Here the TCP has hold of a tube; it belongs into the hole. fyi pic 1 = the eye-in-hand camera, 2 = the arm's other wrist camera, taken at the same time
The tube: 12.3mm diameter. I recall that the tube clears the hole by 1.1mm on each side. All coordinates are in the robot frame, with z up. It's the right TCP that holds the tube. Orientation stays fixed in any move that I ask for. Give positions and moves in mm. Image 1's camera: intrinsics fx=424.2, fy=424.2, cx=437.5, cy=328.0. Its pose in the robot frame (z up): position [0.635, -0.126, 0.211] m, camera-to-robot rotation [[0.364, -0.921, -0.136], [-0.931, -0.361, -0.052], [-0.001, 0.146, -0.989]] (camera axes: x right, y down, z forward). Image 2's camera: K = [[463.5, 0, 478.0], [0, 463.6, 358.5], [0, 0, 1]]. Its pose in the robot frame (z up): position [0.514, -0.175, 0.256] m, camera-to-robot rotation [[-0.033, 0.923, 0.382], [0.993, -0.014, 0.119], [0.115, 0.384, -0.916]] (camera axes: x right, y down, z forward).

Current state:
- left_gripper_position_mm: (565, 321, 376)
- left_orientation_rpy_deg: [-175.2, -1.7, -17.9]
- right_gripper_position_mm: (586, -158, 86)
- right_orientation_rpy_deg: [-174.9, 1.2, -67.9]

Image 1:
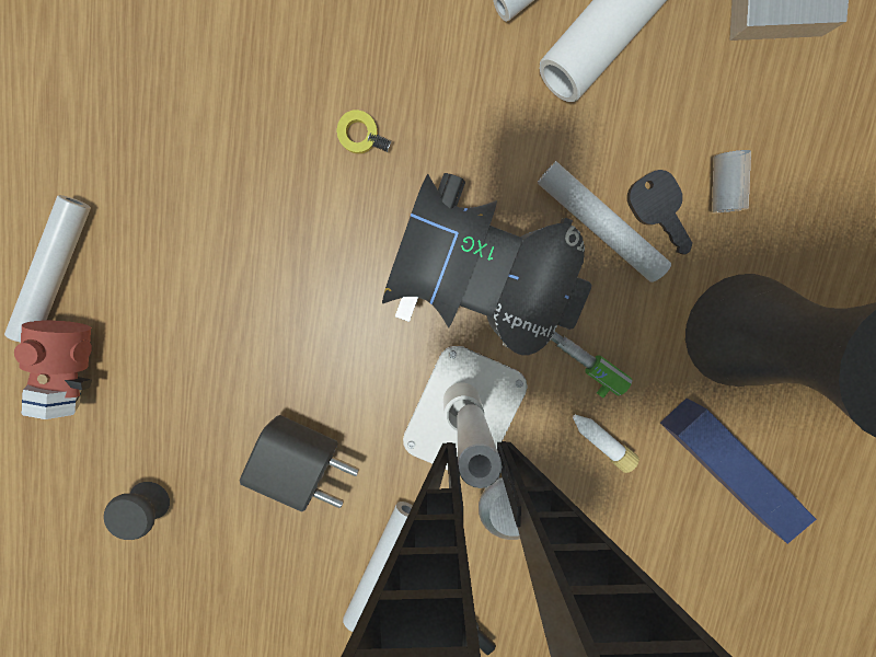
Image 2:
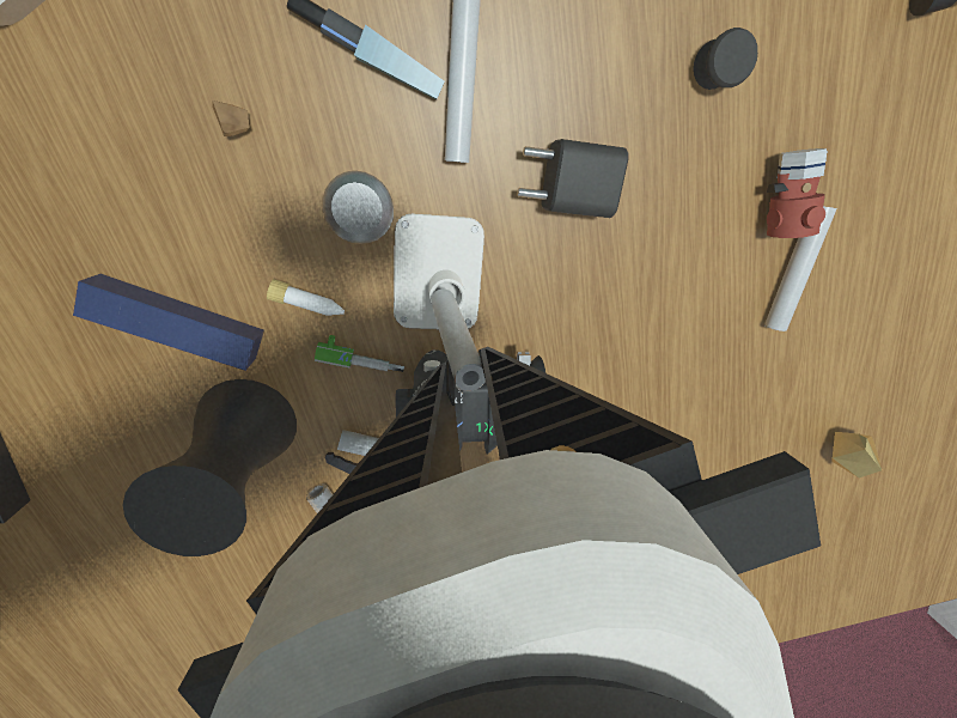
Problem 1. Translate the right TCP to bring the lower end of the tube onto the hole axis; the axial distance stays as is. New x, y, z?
(585, -155, 86)

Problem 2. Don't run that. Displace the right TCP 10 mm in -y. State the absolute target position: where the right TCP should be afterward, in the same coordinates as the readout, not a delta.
(586, -168, 86)
